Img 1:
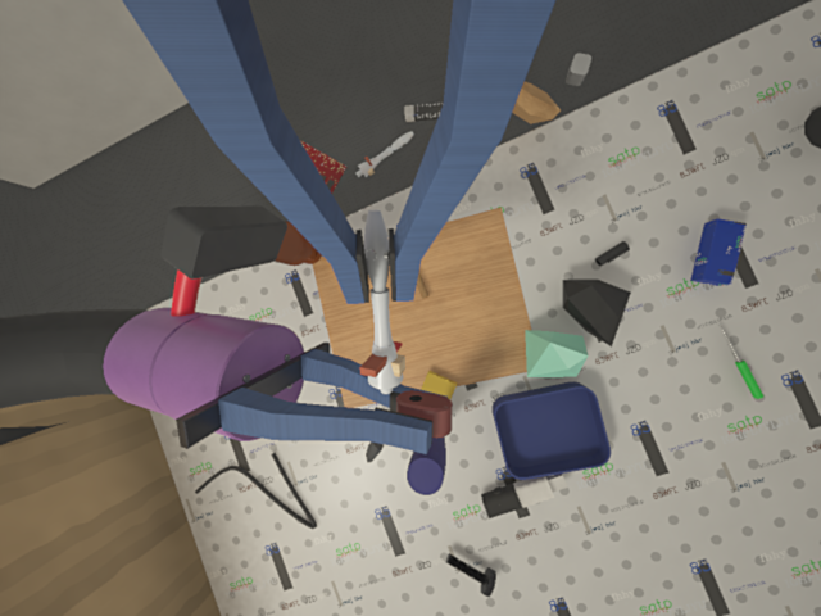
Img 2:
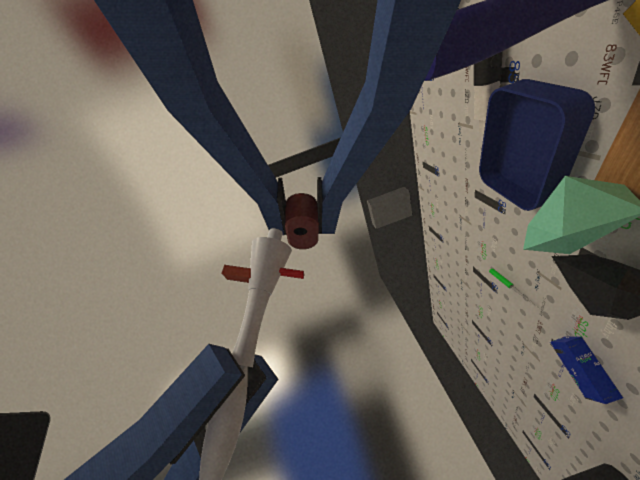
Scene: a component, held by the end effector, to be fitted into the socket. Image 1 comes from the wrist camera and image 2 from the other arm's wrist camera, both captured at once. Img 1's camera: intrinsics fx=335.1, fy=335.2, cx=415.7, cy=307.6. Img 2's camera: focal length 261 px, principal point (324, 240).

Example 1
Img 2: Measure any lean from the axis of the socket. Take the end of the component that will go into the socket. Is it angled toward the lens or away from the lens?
Toward the lens
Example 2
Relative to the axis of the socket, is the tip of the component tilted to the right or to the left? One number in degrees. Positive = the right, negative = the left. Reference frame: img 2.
10
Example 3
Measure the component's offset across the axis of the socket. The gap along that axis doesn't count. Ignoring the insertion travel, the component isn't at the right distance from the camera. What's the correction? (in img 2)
Move it farther from the camera.
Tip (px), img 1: (386, 390)
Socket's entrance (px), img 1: (415, 398)
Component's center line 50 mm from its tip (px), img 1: (380, 300)
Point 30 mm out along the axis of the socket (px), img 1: (414, 345)
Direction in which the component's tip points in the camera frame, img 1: [0.02, 0.90, 0.43]
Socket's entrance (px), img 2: (300, 231)
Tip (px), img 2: (276, 231)
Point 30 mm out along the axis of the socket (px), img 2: (300, 286)
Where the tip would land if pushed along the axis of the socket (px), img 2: (276, 218)
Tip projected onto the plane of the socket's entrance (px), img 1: (387, 404)
